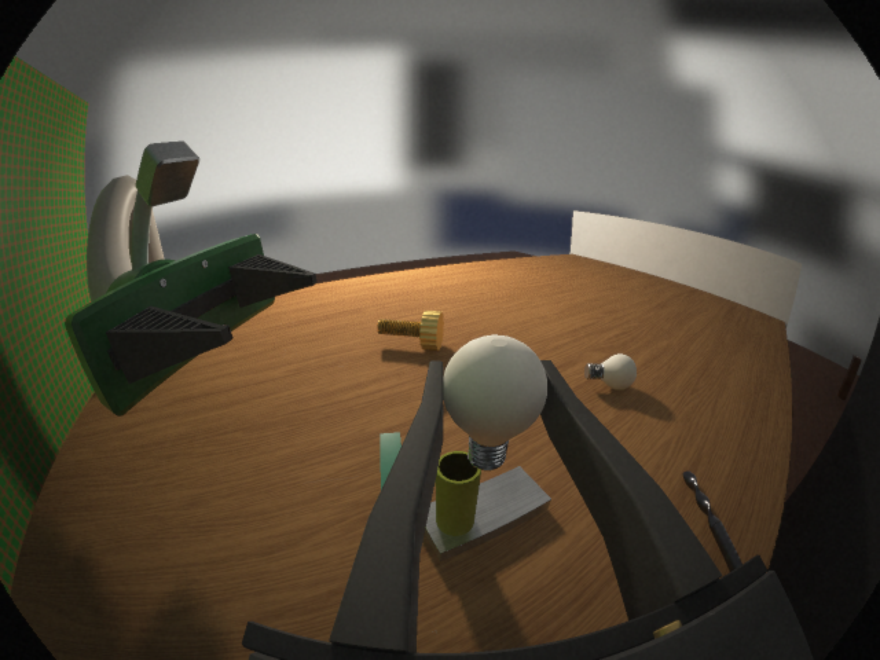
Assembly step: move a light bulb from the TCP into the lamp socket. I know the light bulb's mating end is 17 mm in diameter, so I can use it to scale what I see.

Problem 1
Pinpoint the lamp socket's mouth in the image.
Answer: (458, 466)
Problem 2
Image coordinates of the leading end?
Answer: (486, 456)
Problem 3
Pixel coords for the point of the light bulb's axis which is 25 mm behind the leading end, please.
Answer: (491, 416)
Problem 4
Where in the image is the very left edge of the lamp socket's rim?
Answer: (439, 464)
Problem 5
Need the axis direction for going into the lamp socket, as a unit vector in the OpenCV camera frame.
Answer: [0.00, 0.92, 0.39]
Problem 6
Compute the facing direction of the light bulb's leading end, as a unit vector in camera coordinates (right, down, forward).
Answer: [0.02, 0.89, 0.46]
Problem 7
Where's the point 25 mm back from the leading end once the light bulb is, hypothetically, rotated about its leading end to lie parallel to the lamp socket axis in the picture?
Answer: (492, 412)
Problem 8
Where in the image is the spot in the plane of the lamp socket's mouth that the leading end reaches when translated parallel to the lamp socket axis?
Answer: (484, 474)
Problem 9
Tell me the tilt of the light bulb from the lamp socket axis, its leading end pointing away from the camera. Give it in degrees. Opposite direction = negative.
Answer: 5
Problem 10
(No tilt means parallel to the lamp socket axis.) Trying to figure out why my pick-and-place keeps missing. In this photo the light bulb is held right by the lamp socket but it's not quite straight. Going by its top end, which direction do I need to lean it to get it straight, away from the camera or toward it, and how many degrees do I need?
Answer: Away from the camera, 5°
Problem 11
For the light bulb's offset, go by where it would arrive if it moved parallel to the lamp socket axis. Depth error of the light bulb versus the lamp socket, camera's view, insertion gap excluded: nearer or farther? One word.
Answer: nearer
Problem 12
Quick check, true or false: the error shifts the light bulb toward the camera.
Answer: True
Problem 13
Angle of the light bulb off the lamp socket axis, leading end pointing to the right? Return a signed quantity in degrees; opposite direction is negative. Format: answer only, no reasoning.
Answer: 0
